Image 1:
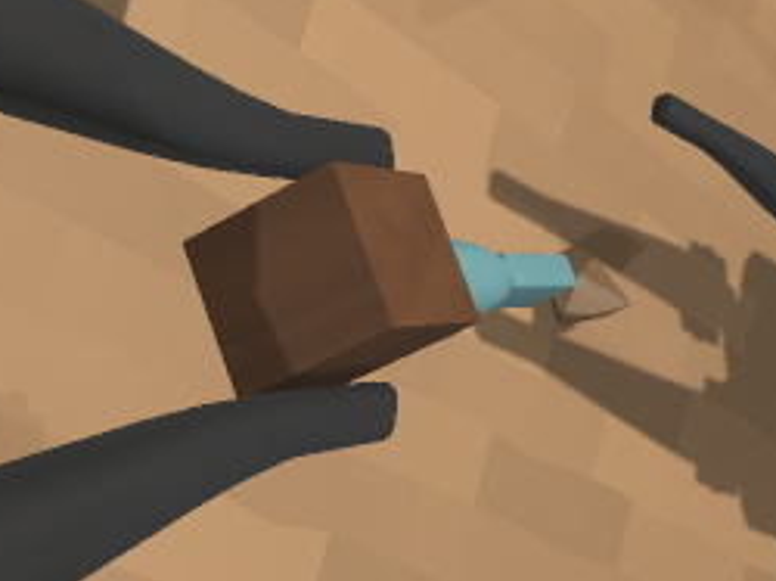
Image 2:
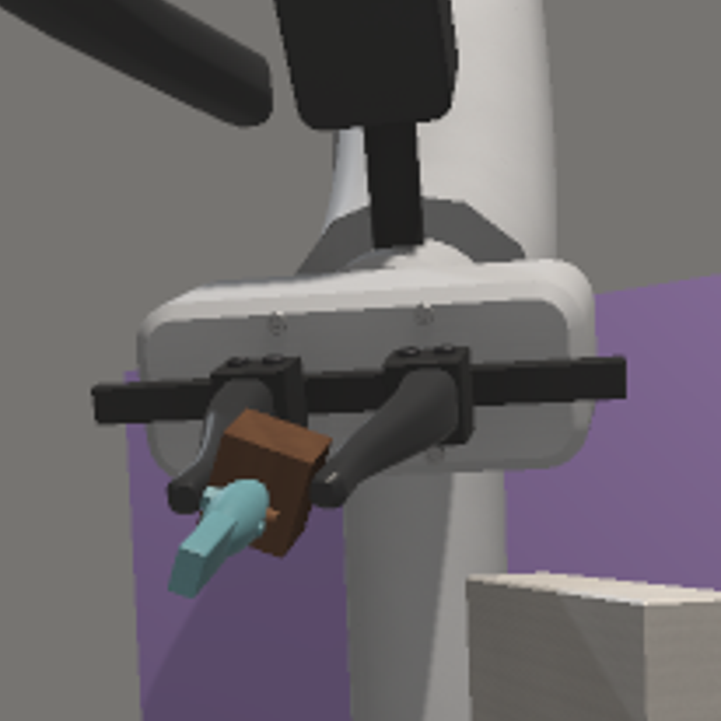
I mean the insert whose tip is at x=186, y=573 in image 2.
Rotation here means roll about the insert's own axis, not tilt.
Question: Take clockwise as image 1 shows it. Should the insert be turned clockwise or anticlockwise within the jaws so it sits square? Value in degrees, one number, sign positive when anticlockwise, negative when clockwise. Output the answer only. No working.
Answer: -23
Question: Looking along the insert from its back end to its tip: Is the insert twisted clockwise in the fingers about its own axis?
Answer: no
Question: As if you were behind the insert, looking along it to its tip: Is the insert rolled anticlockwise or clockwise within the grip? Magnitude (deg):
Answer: 23 deg anticlockwise
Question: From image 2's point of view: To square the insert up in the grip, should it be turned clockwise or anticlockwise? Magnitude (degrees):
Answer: 23 deg anticlockwise
